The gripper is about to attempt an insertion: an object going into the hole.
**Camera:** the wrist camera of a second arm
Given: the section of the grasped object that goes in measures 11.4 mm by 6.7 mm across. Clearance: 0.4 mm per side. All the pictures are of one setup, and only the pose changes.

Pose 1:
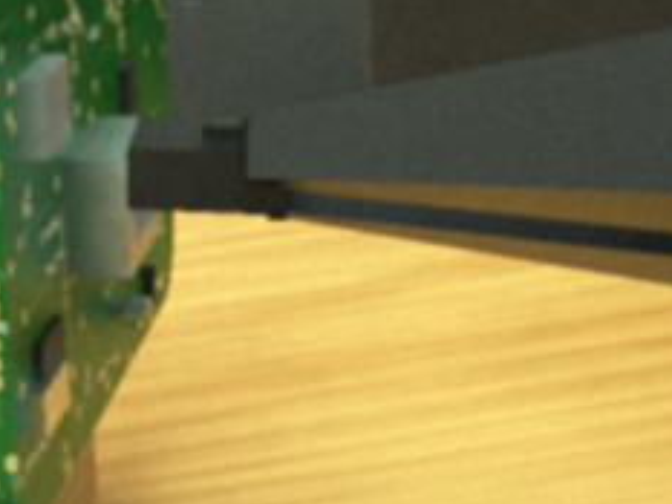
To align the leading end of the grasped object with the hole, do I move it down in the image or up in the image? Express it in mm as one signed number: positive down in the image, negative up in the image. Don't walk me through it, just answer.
3.6

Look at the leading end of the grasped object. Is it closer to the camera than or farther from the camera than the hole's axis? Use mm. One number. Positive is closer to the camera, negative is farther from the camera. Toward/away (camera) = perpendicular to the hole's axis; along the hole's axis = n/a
19.9

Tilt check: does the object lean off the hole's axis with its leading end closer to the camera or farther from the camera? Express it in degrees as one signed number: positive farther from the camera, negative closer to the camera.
-6

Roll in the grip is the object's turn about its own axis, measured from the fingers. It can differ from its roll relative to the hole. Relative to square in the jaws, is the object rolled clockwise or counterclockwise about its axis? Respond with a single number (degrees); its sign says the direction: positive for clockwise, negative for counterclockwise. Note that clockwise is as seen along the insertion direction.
-30

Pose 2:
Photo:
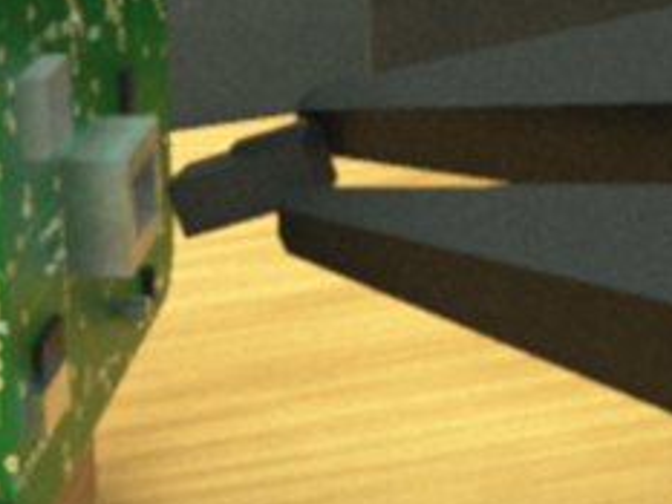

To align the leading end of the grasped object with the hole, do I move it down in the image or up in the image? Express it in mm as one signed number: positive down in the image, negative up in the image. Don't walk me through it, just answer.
-0.6

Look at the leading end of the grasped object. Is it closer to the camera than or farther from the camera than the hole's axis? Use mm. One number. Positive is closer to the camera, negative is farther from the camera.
-2.5

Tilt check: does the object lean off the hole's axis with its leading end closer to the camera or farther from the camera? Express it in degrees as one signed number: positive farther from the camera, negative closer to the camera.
6

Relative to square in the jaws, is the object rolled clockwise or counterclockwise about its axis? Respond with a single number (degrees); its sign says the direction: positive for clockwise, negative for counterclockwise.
26

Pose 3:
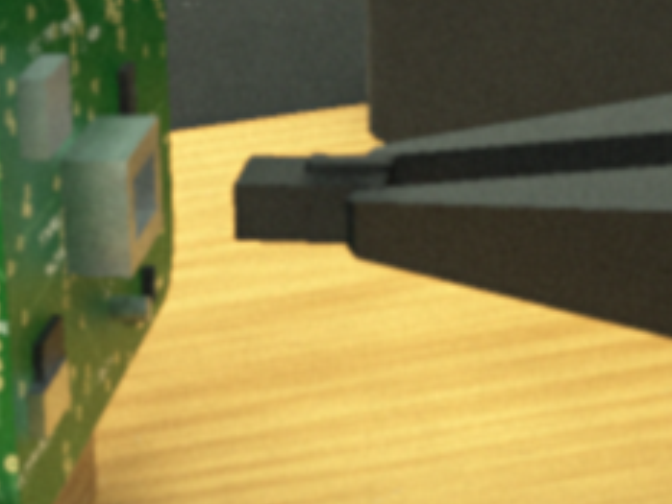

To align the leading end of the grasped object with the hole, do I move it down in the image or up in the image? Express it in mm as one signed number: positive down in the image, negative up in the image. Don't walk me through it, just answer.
0.0

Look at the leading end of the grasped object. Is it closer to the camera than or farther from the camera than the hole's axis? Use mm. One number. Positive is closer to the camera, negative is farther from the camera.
0.0

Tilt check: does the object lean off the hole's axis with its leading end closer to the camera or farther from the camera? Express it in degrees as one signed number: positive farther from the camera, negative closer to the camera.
0

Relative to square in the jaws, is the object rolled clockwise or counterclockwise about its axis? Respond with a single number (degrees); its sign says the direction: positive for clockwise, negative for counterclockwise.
0

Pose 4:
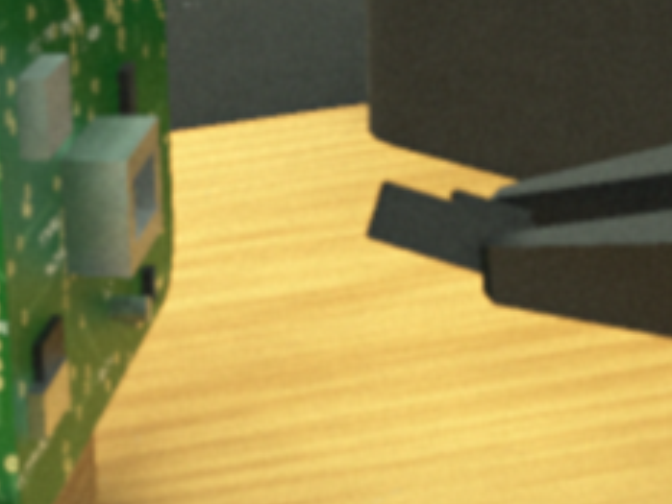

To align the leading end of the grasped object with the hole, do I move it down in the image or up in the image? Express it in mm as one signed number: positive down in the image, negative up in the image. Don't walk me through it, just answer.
-0.9

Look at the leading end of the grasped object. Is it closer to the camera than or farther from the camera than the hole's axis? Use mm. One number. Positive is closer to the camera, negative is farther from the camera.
-2.0

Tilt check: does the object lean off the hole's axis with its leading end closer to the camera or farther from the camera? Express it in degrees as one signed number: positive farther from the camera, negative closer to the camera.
-7

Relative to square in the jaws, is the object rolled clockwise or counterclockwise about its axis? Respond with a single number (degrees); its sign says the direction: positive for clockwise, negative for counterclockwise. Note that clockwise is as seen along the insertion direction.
19

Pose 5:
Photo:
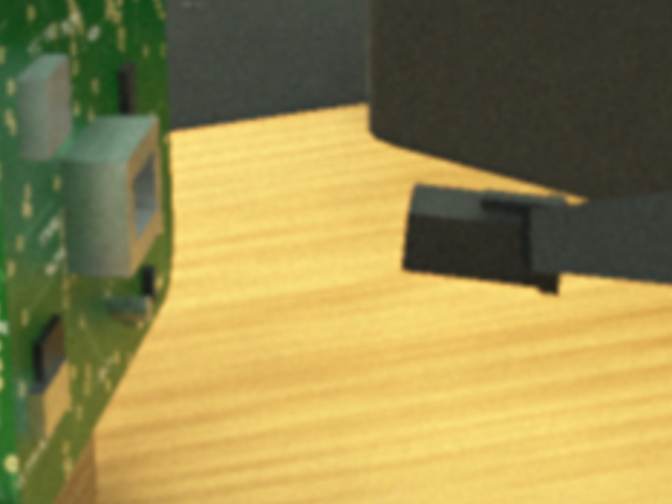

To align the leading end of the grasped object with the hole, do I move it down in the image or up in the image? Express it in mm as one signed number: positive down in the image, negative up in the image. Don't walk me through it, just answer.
-2.7

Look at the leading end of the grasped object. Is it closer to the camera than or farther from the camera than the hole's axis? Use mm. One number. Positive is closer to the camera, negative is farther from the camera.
-0.8

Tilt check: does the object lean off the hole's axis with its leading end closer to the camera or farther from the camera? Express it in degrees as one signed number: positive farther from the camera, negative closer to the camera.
-3

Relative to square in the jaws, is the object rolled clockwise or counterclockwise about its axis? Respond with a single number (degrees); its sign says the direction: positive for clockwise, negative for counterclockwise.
-18

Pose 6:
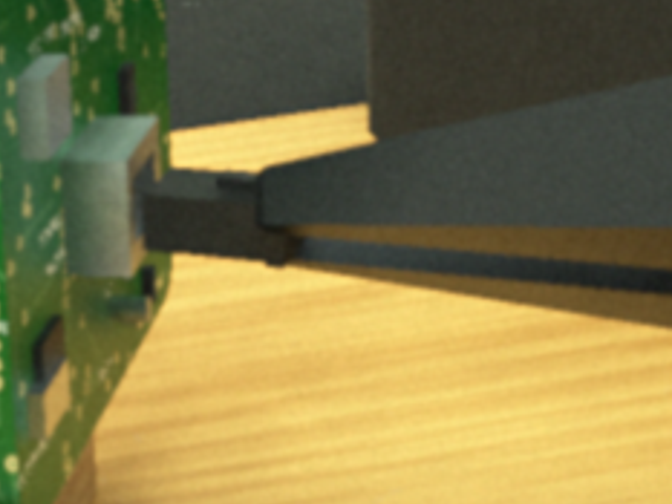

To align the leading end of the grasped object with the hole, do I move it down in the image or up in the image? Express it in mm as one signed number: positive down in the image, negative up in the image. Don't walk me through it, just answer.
-1.4

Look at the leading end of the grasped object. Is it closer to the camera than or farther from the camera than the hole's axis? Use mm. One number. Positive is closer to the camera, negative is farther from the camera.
-1.2

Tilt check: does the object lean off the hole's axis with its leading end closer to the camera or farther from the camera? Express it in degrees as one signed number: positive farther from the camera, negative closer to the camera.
4

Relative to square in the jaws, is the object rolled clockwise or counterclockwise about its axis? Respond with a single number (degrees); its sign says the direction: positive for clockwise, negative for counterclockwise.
-31

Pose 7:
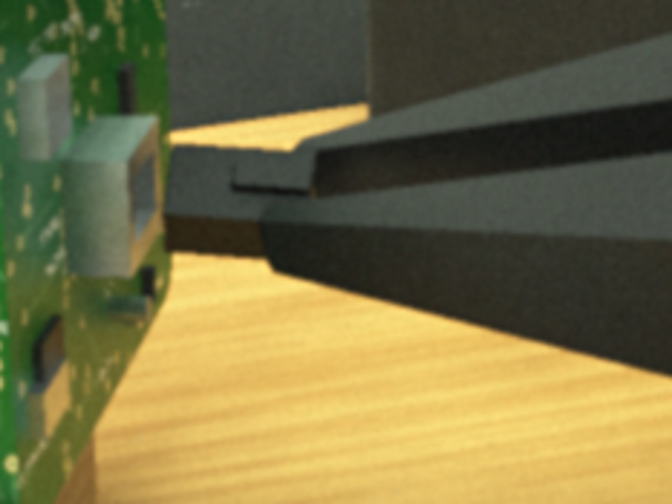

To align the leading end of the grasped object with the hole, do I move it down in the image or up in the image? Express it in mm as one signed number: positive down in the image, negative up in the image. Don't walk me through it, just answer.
-0.1

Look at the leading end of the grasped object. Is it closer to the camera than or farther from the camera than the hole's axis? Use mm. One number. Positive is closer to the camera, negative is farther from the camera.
-3.9

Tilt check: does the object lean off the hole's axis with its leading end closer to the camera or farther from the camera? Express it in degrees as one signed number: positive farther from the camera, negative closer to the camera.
-6

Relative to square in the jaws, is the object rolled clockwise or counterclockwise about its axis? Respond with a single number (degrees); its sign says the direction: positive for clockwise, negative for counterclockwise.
-18

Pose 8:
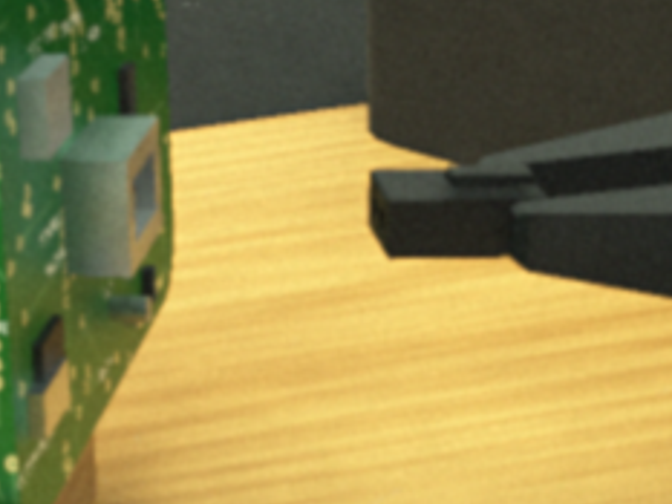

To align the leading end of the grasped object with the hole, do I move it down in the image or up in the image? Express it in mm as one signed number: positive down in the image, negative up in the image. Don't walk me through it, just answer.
-1.5

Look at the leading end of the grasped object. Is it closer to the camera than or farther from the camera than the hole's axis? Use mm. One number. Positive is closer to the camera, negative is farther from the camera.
1.4

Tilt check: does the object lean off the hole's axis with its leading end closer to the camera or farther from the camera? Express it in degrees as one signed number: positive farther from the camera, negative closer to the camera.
-16

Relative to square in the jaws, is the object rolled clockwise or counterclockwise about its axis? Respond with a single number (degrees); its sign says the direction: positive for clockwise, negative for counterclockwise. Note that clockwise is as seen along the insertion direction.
0
